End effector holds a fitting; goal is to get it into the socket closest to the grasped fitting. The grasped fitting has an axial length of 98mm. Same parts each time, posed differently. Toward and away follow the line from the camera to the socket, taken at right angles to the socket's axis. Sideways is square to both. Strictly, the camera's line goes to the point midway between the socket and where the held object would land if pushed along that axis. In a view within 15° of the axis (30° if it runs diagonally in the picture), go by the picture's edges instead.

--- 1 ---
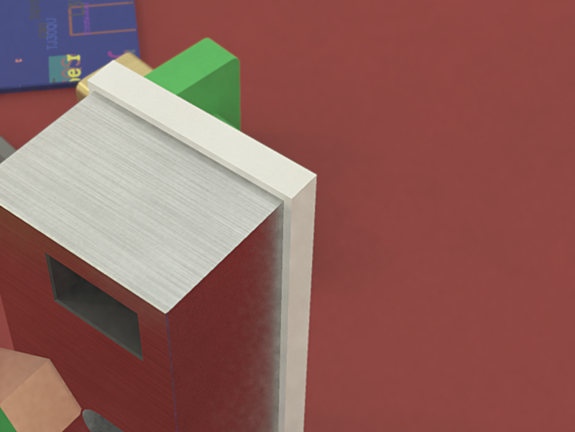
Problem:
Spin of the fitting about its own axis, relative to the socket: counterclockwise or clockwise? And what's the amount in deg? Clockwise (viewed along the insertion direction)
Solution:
Counterclockwise, 32°
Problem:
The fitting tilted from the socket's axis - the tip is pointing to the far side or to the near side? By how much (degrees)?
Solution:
0°
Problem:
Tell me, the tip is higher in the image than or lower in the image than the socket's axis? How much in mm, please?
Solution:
Lower, 2.7 mm
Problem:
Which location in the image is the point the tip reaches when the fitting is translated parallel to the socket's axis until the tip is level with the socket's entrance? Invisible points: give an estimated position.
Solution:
[96, 320]
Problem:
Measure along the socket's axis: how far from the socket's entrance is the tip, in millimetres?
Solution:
19.0 mm

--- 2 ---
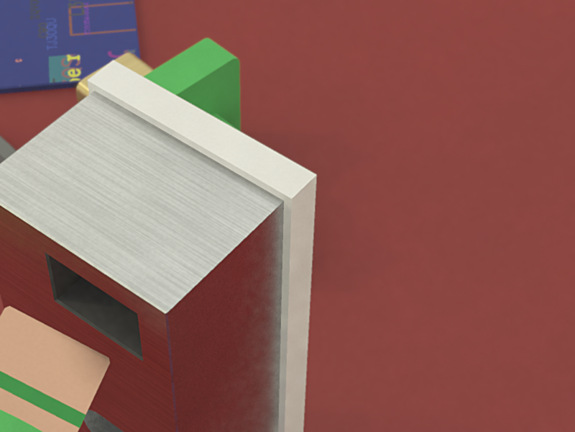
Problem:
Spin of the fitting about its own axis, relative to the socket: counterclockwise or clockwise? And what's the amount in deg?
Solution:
Clockwise, 24°
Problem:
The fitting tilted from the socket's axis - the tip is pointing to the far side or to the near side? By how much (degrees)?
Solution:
Far side, 12°
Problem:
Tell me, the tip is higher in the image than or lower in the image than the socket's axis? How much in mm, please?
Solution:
0.0 mm
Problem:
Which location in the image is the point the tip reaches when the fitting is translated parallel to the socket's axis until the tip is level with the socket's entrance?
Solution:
[99, 302]
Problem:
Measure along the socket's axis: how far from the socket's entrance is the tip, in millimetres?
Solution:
15.1 mm

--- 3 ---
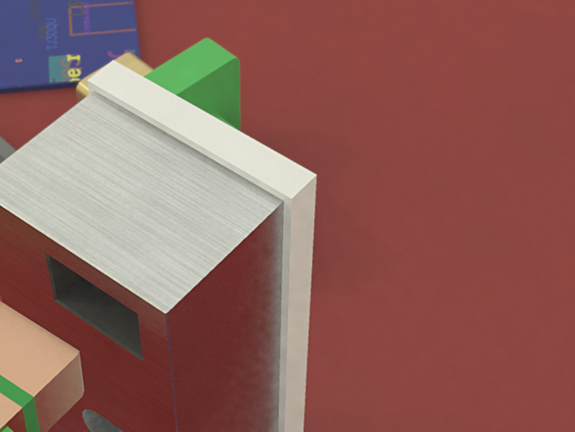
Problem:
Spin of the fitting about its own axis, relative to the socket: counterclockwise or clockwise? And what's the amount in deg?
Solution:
0°
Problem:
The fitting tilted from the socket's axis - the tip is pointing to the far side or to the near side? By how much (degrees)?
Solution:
Far side, 4°
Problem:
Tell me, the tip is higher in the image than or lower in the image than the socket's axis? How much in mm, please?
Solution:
Higher, 1.6 mm
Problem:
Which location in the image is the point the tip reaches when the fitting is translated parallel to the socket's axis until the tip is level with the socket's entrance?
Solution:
[85, 305]
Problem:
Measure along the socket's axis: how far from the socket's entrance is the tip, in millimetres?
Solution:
13.7 mm

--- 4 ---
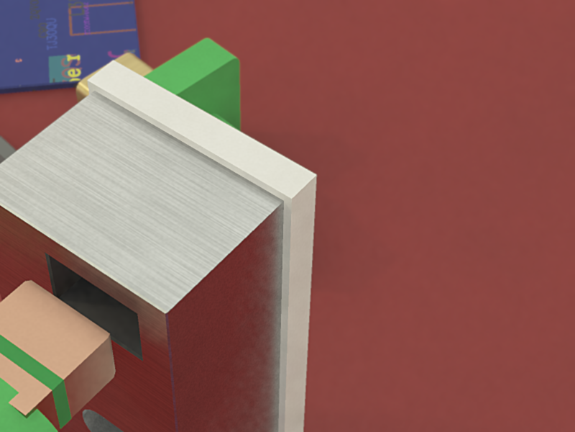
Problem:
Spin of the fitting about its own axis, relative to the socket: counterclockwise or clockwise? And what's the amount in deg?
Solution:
0°
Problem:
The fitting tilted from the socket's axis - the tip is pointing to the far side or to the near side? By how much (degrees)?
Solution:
0°
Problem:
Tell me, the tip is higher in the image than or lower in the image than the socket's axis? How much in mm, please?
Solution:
0.0 mm
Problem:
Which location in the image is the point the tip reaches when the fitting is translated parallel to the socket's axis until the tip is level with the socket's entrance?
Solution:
[94, 307]
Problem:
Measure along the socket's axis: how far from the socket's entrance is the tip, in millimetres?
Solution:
6.5 mm
